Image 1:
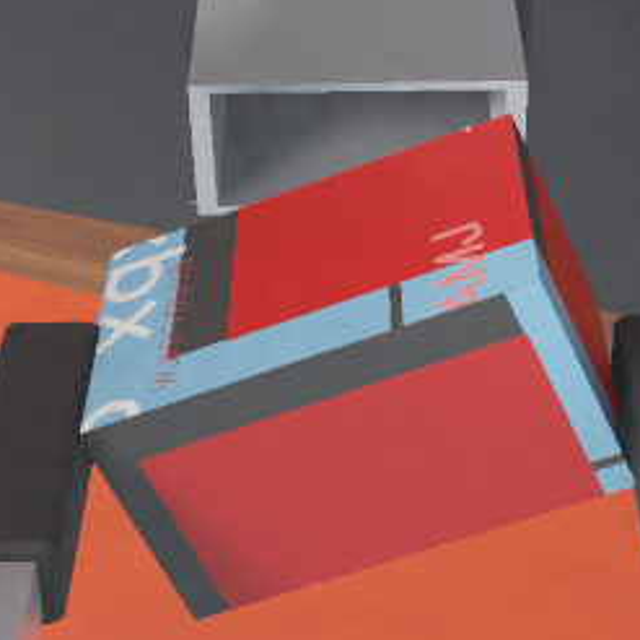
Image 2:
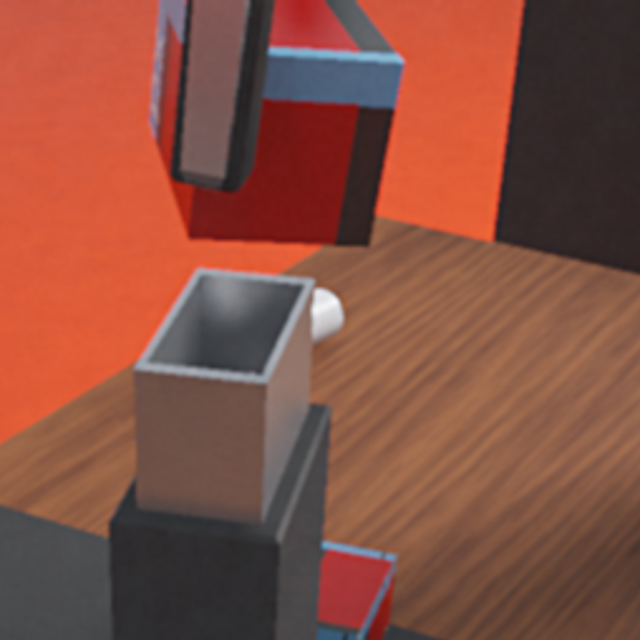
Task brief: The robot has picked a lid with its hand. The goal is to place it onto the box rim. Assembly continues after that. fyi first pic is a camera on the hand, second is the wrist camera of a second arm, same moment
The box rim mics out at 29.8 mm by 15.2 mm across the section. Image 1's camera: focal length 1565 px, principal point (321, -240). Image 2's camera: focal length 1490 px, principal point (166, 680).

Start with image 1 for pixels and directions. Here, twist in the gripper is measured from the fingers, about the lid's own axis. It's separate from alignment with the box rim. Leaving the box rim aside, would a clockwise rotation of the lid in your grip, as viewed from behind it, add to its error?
No
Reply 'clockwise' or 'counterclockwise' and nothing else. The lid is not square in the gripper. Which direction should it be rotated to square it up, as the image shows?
clockwise
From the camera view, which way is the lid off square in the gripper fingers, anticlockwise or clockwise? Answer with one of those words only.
anticlockwise
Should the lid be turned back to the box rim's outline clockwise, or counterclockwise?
clockwise
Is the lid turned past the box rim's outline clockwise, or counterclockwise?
counterclockwise
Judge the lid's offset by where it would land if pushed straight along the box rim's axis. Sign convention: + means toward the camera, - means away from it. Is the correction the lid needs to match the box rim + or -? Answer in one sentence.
The correction is -.
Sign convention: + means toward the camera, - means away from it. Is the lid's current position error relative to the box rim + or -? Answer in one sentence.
The error is +.
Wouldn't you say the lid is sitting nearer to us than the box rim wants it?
Yes
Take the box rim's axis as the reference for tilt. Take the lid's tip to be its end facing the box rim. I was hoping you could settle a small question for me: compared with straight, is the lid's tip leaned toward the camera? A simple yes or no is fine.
No
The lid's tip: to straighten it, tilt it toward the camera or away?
Toward, by 6.1°.
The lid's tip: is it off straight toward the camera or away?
Away, by 6.1°.
